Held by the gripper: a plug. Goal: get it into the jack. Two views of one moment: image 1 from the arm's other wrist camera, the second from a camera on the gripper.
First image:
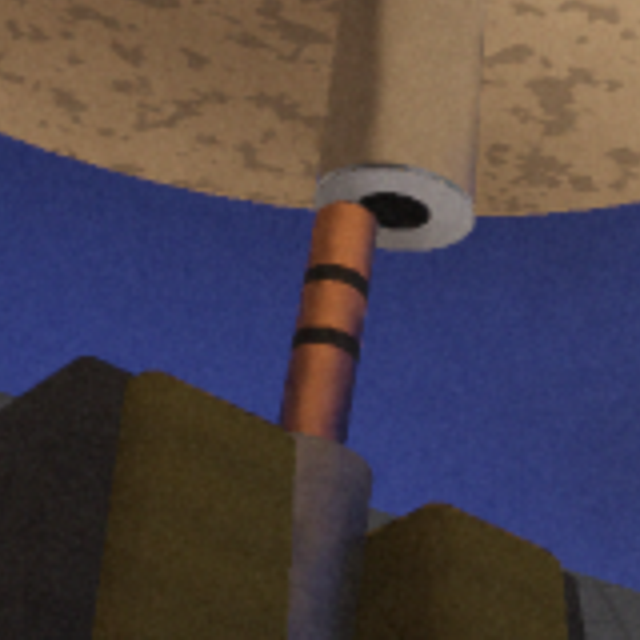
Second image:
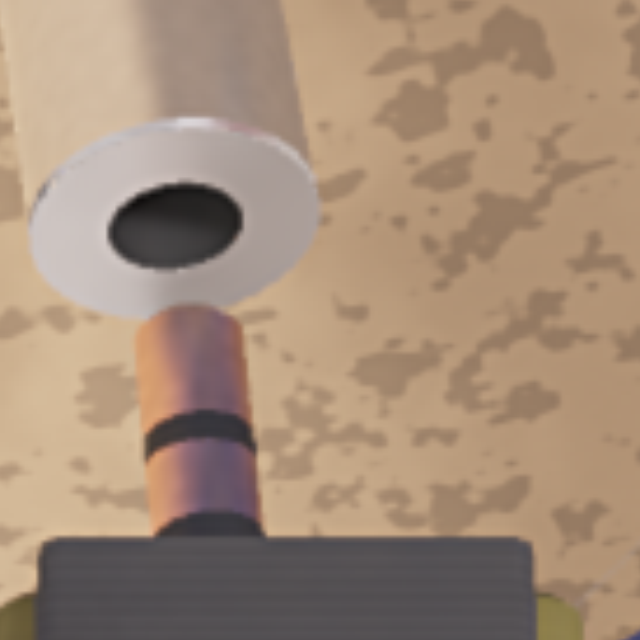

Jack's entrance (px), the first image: x=393, y=210
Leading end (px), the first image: x=348, y=213
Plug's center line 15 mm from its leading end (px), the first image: x=302, y=487
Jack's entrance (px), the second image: x=175, y=226
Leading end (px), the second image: x=187, y=323
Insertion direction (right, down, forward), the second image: [-0.14, -0.87, 0.47]
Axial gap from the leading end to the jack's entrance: 1.5 mm
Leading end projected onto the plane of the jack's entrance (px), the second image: x=181, y=286
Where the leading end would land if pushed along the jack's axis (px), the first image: x=351, y=189

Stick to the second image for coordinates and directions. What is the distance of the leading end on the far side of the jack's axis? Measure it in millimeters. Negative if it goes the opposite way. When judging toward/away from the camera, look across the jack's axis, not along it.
+3.0

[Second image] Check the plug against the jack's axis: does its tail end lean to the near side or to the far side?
Far side

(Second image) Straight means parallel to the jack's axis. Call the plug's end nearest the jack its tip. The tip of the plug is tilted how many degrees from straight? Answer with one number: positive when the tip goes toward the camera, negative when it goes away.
+5°

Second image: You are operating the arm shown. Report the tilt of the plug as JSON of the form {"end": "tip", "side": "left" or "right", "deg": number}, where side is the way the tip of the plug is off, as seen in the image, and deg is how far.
{"end": "tip", "side": "right", "deg": 3}

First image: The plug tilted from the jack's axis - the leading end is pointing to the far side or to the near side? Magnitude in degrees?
Far side, 5°

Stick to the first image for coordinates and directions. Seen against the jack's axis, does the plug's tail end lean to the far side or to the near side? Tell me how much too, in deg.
Near side, 5°
